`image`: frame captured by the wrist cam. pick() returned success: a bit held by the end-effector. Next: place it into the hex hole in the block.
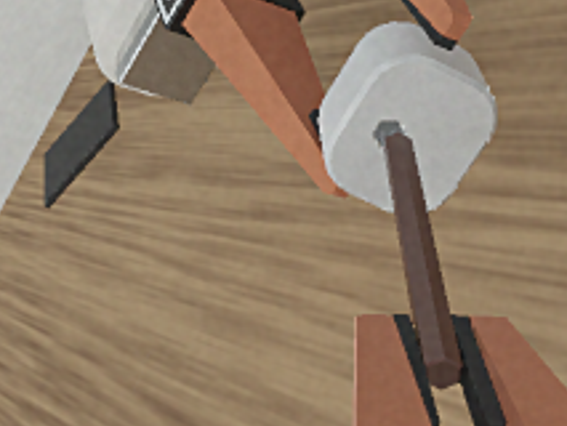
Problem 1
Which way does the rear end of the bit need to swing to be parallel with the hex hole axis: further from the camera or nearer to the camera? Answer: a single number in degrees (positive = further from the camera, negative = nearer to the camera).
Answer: -1
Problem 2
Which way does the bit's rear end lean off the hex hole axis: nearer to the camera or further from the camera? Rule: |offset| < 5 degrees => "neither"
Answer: neither
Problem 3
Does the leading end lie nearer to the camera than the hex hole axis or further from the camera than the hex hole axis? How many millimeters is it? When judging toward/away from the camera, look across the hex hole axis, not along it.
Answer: 3.7 mm nearer
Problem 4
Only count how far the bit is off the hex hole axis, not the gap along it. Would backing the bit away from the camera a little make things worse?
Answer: No
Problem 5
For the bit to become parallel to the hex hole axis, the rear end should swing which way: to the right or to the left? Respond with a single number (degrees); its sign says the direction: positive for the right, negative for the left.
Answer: 3
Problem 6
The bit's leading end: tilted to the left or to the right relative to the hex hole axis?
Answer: Right
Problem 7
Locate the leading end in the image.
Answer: [397, 144]
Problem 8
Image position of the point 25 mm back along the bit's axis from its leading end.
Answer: [415, 234]
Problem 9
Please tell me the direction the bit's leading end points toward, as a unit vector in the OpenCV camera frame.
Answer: [0.06, -0.38, 0.92]
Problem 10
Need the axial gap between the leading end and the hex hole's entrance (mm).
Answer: 10.7
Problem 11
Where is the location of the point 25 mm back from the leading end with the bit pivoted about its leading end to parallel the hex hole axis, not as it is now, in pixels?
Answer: [422, 228]
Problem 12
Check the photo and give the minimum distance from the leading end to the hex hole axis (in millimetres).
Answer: 3.8
